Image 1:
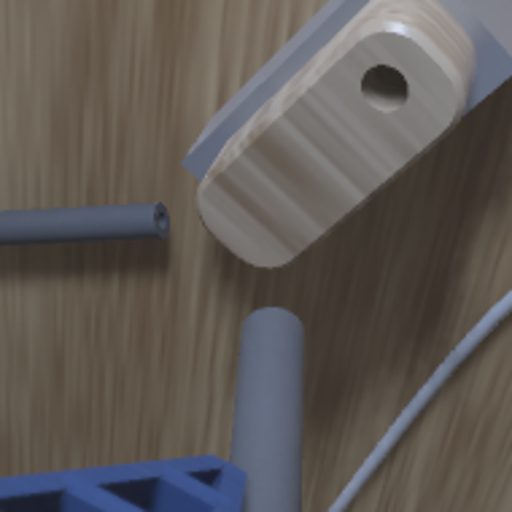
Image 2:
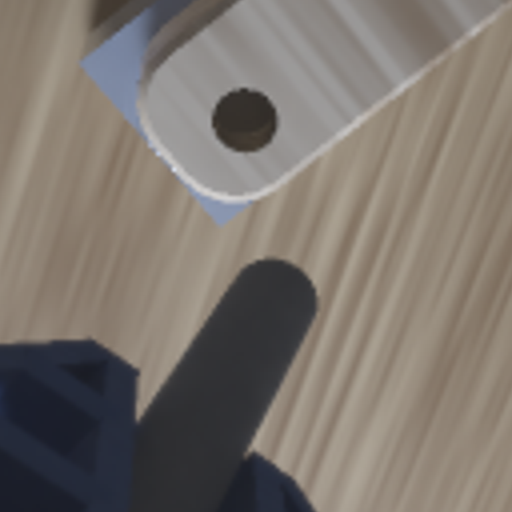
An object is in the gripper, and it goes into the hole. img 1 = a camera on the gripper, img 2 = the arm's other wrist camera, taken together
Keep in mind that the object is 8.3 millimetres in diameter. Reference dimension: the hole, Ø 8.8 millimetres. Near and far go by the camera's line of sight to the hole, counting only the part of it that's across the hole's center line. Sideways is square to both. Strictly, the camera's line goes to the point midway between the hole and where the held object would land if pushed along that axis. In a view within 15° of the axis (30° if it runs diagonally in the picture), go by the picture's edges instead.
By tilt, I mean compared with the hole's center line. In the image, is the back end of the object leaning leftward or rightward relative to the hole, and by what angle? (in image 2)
Leftward, 13.4°
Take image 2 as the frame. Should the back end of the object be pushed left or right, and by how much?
Right, 13.4°
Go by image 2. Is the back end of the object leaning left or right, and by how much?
Left, 13.4°
